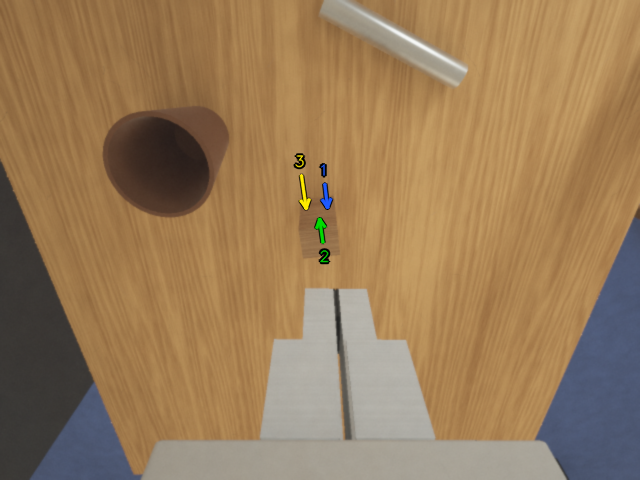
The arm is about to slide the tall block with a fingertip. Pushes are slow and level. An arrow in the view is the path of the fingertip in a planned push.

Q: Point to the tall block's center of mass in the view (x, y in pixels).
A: [319, 225]
